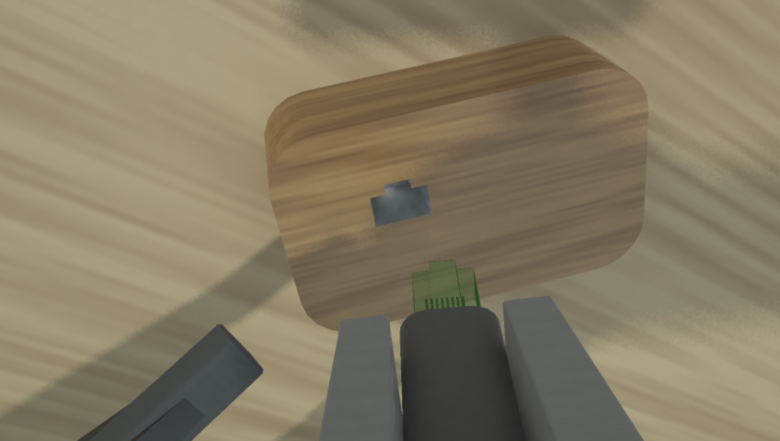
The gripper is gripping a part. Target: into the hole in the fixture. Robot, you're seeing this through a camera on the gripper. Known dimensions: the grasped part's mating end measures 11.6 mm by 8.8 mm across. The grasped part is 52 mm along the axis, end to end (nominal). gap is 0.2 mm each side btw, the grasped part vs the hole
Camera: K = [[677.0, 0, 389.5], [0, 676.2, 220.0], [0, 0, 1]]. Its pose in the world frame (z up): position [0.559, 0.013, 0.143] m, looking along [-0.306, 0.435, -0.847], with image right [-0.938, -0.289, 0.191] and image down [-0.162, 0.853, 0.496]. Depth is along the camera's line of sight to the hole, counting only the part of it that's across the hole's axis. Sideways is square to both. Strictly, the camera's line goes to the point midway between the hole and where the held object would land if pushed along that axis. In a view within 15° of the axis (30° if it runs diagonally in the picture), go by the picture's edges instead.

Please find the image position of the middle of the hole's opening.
[401, 206]

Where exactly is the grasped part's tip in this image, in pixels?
[443, 282]

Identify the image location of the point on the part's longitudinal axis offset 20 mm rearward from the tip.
[452, 358]

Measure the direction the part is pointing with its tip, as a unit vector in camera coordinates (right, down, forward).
[-0.01, -0.55, 0.84]

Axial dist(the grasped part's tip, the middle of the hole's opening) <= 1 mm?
No

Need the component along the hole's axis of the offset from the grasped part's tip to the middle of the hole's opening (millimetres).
17.8

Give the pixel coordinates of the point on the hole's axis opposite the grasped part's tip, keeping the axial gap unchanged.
[421, 252]

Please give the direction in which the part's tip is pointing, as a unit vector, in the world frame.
[-0.16, -0.10, -0.98]

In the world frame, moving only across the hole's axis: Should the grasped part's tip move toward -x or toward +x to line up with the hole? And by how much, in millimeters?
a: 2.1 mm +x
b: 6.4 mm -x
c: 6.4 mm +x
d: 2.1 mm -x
c

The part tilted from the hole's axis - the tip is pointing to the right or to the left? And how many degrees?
10.6° right

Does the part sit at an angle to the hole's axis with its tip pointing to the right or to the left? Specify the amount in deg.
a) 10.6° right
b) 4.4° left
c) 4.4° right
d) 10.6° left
a

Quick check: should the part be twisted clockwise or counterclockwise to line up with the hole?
counterclockwise

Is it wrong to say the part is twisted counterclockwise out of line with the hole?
Yes

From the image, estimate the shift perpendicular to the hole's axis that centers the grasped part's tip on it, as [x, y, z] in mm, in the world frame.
[6.4, -5.8, 0.0]

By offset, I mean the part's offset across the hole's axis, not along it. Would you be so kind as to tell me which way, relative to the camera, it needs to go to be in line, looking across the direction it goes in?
Toward the camera

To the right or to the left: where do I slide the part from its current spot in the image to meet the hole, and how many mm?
To the left, 1.5 mm

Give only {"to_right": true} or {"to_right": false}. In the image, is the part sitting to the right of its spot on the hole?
{"to_right": true}

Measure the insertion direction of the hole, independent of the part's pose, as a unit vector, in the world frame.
[0.00, 0.00, -1.00]

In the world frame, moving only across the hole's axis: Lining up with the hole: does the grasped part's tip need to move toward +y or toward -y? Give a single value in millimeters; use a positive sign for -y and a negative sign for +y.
5.8
